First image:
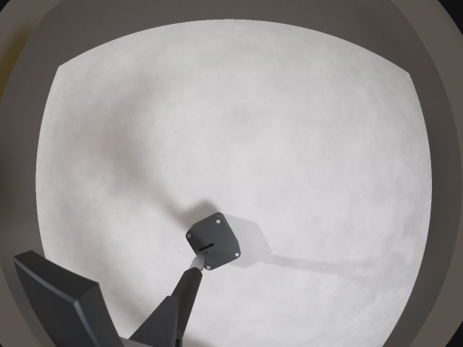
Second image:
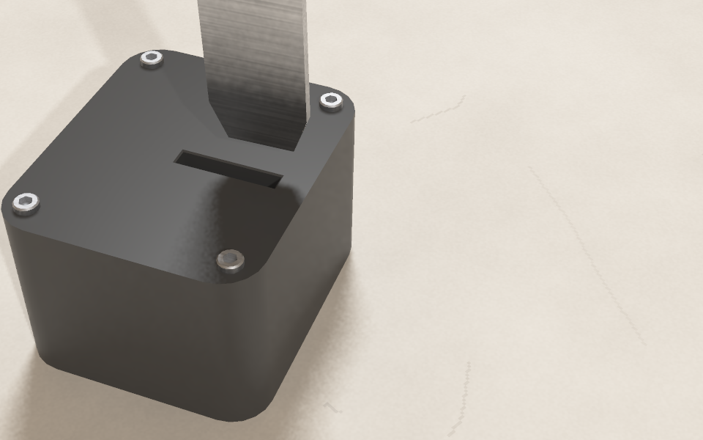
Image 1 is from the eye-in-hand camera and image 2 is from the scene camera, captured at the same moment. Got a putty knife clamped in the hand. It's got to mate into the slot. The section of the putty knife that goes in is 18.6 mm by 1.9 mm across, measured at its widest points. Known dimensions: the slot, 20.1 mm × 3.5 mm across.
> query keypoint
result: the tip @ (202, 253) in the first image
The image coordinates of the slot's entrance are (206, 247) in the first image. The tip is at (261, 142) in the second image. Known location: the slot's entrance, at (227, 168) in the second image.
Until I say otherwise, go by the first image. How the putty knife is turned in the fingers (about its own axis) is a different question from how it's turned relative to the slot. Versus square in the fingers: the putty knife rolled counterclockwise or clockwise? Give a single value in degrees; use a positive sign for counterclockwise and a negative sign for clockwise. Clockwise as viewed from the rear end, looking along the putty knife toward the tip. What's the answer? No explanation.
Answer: +31

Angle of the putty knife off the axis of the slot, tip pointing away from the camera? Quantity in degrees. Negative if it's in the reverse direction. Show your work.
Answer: If it were straight, the putty knife would be seen about 24° from end-on
It's seen about 22° from end-on
Its rear end leans 24 - 22 = 2° closer to the camera, so its tip points farther from the camera
So: +2

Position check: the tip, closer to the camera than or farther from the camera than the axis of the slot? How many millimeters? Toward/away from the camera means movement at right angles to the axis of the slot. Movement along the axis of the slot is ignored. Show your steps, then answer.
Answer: The first image: tip at (202, 253), slot at (206, 247)
The second image: tip at (261, 142), slot at (227, 168)
Let g be the gap along the axis, d the offset away from the first image's camera, and s the offset to the right in the first image
s ≈ -2.4 mm
In the first image it looks 7.8 mm out along the axis: 0.38 g + 0.93 d + 0.01 s = 7.8
In the second image it looks 4.3 mm out along the axis: 0.77 g + 0.19 d + 0.61 s = 4.3
Solving: g = 6.0 mm, d = 6.0 mm
So: Farther, 6.0 mm

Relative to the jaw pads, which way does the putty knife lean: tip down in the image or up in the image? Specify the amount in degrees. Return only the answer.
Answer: Down, 4°

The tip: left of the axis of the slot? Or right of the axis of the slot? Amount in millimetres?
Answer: Left, 2.4 mm

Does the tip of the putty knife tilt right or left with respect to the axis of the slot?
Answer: Right

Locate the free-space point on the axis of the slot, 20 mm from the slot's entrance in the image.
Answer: (204, 253)

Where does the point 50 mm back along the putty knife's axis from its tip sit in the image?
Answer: (194, 271)

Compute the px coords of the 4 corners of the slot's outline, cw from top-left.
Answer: (198, 249), (212, 243), (214, 245), (199, 251)

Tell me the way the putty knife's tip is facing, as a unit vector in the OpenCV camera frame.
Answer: [0.03, 0.07, 1.00]

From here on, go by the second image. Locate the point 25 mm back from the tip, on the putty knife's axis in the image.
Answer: (253, 30)

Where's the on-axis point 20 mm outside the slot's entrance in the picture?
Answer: (221, 80)

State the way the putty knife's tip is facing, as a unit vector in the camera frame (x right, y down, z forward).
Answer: [0.00, 0.70, 0.71]

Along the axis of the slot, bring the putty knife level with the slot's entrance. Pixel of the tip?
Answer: (263, 167)

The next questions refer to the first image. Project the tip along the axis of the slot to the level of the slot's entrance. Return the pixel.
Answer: (202, 251)
